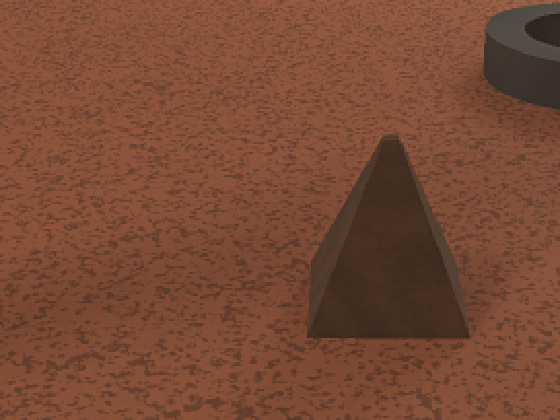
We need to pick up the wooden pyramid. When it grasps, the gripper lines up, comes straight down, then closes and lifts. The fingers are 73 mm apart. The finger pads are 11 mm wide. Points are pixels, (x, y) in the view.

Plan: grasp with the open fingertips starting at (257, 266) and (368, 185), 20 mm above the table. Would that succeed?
No
